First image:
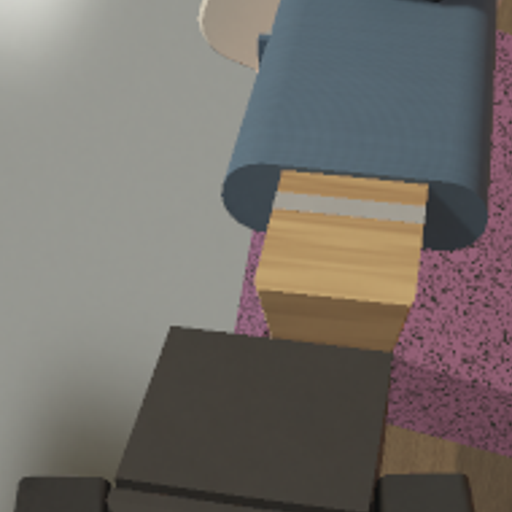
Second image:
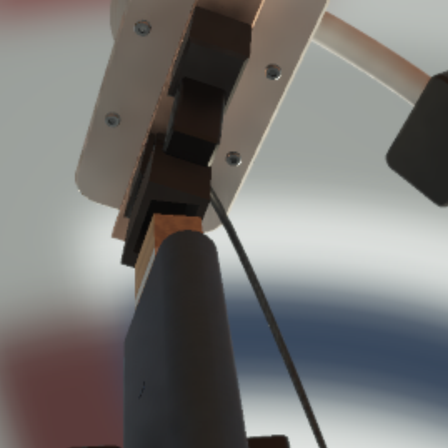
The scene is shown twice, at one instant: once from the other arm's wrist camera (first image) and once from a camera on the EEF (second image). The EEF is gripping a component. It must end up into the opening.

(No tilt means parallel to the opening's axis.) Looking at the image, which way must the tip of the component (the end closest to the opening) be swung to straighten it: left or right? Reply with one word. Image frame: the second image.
right

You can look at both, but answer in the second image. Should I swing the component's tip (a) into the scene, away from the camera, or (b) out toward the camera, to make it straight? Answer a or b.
a

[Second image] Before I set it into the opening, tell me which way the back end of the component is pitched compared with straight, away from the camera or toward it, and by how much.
Away from the camera by 2°

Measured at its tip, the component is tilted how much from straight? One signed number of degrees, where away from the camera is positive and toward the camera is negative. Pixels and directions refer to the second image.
-2°

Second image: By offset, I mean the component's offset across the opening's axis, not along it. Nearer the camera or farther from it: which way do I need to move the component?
Farther from it.

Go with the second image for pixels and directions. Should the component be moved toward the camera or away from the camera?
away from the camera

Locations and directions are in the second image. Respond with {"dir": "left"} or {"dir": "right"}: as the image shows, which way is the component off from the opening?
{"dir": "right"}

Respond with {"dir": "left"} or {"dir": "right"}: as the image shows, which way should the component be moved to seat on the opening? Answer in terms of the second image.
{"dir": "left"}
